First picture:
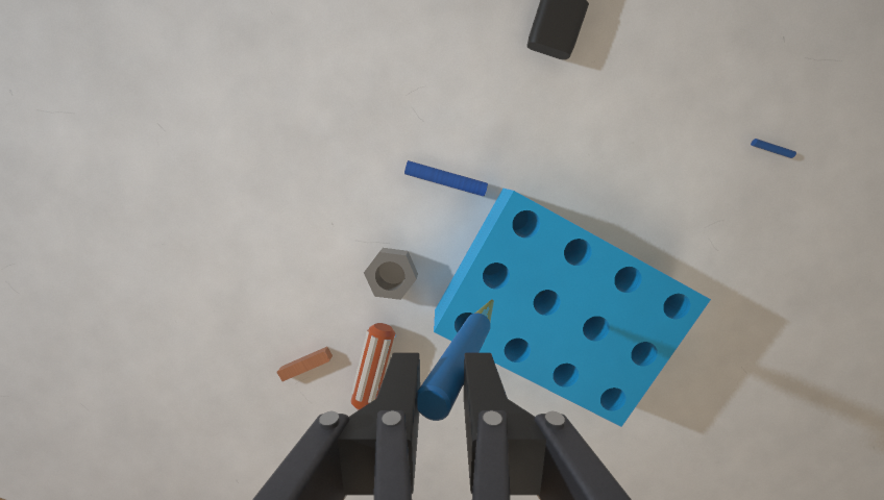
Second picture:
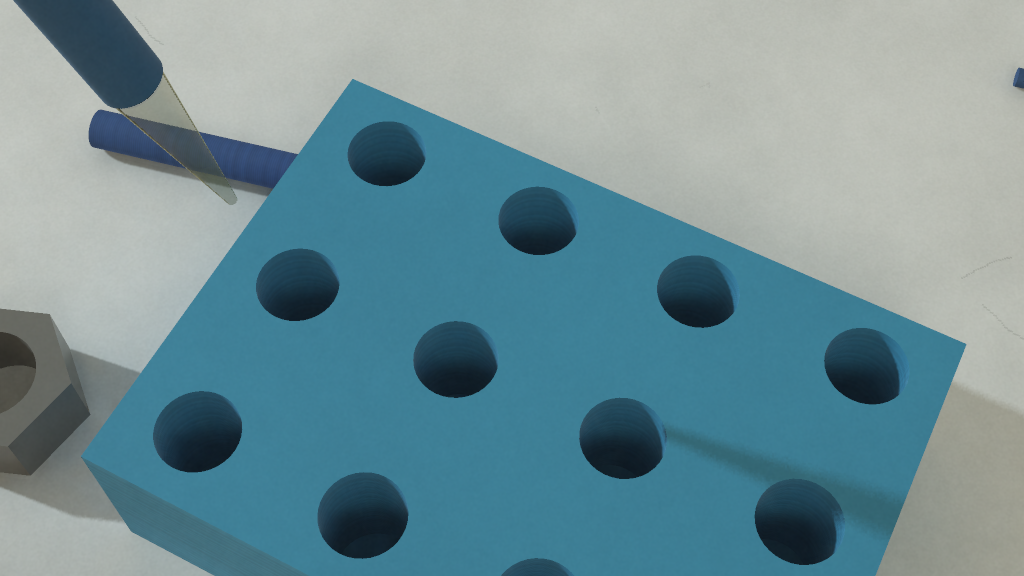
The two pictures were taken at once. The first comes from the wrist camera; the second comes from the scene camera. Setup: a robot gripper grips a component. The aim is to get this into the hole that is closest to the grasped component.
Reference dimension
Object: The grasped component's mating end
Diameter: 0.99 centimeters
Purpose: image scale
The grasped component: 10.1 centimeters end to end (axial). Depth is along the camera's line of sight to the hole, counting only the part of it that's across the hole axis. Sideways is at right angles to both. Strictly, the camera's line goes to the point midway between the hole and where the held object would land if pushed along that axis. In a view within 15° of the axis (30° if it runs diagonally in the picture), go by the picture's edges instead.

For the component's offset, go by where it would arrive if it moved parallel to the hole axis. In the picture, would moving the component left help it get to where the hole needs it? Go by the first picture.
No
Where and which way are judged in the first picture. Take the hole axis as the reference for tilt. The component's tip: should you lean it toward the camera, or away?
toward
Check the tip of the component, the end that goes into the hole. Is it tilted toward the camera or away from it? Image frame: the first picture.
Away from it
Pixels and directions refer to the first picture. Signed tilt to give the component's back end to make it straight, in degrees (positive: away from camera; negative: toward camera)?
+8°
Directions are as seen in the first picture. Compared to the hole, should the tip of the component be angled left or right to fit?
Left.
